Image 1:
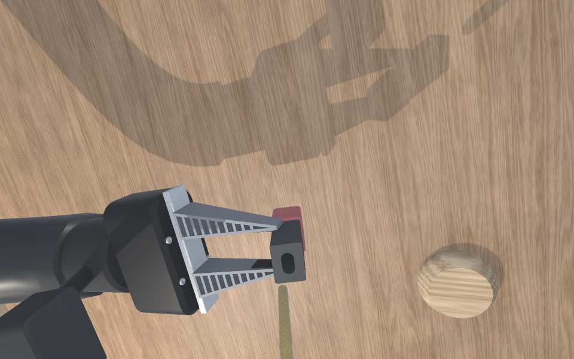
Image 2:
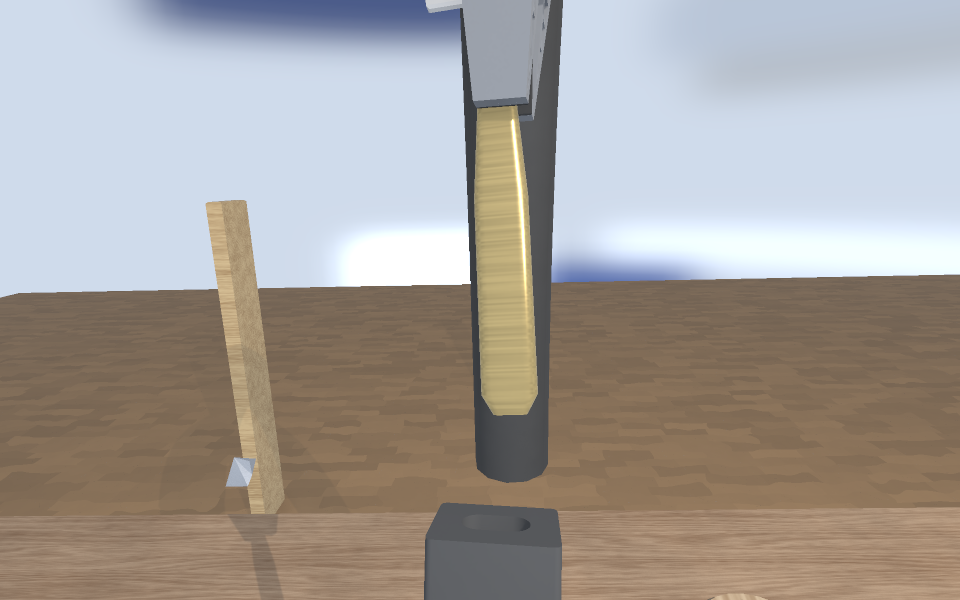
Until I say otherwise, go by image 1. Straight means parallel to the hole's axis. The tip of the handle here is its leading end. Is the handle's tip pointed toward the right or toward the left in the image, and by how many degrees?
Toward the left, 3°
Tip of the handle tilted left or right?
Left
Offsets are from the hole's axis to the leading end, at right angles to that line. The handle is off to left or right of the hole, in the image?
Left
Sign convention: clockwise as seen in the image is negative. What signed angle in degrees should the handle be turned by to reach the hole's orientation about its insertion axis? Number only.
4
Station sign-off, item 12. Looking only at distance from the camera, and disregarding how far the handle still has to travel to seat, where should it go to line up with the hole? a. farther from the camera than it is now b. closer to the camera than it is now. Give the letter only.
b
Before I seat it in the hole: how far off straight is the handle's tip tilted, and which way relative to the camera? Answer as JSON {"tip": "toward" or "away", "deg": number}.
{"tip": "away", "deg": 4}
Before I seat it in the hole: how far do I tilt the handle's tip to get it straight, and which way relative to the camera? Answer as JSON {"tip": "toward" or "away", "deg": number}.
{"tip": "toward", "deg": 4}
